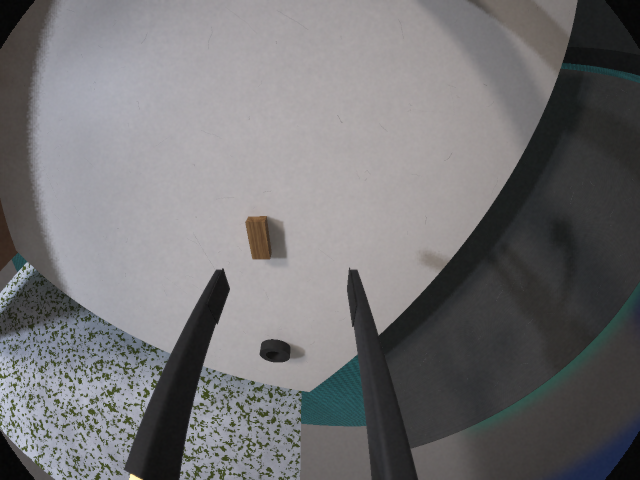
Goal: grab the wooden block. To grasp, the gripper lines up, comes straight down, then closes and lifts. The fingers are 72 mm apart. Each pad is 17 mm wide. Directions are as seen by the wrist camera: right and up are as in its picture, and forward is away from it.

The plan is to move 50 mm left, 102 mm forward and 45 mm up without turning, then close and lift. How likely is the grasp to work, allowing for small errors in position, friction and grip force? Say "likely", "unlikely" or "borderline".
likely
